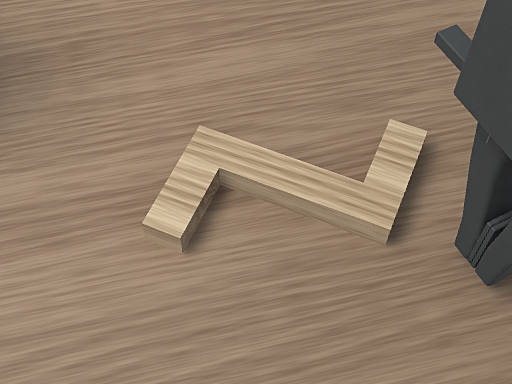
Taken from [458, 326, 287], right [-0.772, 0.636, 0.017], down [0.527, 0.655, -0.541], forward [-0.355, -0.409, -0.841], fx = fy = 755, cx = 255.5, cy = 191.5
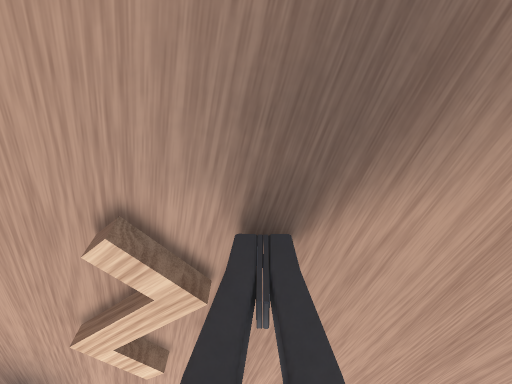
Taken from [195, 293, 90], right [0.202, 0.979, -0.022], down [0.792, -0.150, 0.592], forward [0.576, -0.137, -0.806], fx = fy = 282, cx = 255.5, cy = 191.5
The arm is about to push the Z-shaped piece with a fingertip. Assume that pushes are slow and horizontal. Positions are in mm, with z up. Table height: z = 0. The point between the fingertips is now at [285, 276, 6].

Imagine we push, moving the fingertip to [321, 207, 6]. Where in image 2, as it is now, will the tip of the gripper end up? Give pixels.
[151, 308]

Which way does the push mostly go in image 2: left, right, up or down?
left

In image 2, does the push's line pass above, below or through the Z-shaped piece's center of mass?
Through it

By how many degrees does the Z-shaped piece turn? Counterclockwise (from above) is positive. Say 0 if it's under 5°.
0

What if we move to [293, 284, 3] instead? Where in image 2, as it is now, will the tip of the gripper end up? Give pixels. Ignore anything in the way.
[285, 252]

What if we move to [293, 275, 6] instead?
[265, 259]

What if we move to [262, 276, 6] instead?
[251, 207]

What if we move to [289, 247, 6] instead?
[204, 261]
